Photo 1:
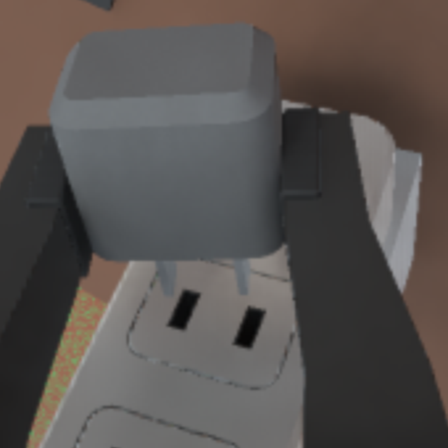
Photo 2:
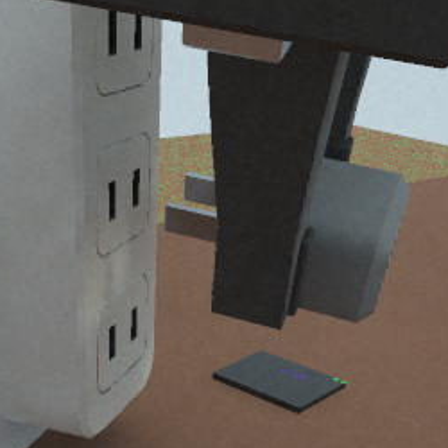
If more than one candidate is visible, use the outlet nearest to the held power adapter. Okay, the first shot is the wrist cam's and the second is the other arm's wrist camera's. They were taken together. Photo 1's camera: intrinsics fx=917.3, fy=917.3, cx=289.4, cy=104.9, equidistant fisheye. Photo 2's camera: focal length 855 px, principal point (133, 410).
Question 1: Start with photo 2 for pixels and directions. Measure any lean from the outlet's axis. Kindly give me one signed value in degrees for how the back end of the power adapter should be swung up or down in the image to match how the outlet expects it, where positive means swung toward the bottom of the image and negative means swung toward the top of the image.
-6°
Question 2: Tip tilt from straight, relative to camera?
5° toward the camera.
